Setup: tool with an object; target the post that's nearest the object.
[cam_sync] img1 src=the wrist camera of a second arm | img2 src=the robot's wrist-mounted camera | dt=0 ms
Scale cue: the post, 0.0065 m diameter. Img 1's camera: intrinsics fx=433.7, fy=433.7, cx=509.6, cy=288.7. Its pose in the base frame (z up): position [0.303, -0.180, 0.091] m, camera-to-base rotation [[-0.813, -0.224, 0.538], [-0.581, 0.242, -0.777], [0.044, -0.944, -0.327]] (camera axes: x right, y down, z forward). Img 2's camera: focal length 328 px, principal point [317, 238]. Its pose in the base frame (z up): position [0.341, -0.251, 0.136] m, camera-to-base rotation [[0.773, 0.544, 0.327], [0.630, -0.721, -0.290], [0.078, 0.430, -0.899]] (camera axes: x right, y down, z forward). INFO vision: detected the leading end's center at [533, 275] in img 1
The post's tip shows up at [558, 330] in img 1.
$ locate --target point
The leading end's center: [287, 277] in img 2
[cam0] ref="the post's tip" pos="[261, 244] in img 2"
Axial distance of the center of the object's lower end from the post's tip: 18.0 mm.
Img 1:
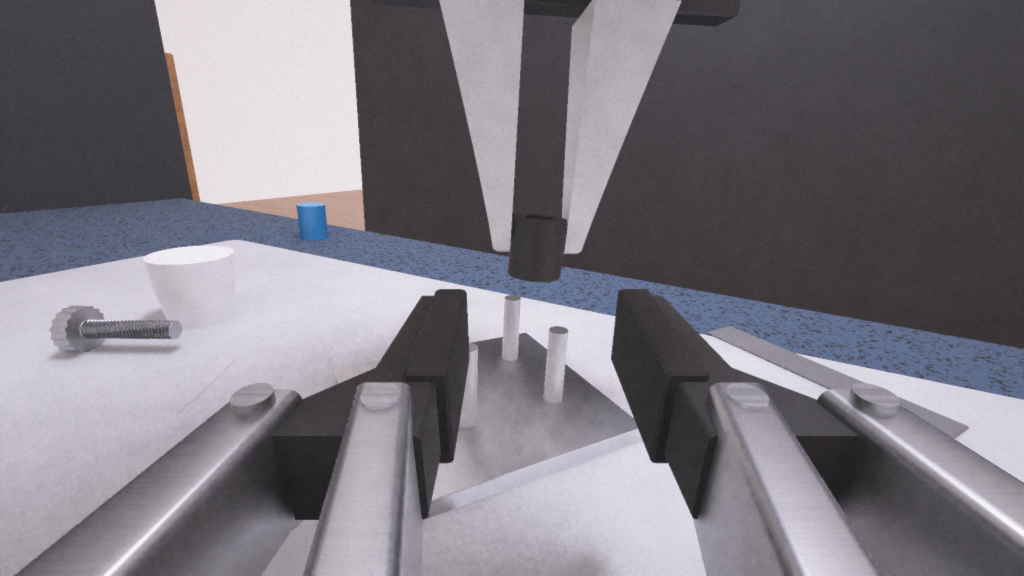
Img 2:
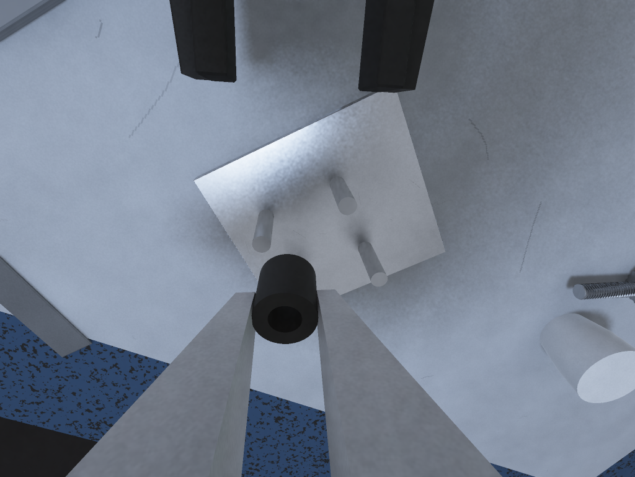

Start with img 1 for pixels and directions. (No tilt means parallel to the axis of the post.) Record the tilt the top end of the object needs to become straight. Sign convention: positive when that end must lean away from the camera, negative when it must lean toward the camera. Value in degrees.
-3°
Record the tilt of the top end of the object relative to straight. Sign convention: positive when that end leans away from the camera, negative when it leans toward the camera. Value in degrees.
3°
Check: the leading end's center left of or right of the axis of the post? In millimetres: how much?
left, 10 mm
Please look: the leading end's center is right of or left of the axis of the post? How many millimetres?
left, 10 mm
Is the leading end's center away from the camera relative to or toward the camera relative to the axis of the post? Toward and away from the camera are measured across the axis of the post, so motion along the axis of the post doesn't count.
away
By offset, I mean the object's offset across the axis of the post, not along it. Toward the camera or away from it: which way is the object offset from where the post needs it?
Away
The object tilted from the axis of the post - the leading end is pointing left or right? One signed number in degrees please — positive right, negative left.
-2
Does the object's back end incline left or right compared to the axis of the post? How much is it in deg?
right, 2°
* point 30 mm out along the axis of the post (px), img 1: [566, 241]
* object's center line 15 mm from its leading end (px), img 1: [538, 229]
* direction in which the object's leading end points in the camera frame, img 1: [-0.08, 0.96, 0.28]
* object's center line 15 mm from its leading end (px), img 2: [285, 309]
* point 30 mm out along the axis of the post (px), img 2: [253, 294]
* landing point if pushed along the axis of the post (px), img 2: [288, 250]
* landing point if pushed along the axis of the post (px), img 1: [530, 326]
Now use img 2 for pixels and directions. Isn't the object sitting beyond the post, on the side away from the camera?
Yes
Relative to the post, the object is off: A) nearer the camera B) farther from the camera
B
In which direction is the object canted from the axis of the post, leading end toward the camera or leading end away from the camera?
toward
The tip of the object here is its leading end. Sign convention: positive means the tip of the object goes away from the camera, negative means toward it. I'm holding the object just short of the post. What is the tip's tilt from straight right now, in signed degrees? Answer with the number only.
-3
